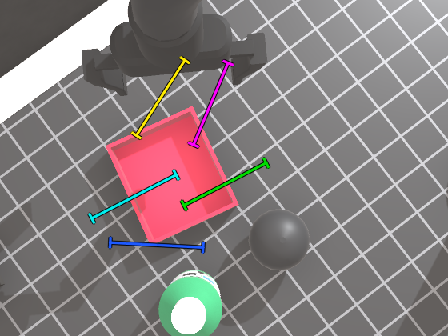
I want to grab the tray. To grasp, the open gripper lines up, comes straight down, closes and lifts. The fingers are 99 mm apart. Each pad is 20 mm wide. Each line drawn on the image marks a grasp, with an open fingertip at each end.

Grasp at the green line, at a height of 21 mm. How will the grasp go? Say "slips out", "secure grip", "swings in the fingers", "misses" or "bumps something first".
secure grip
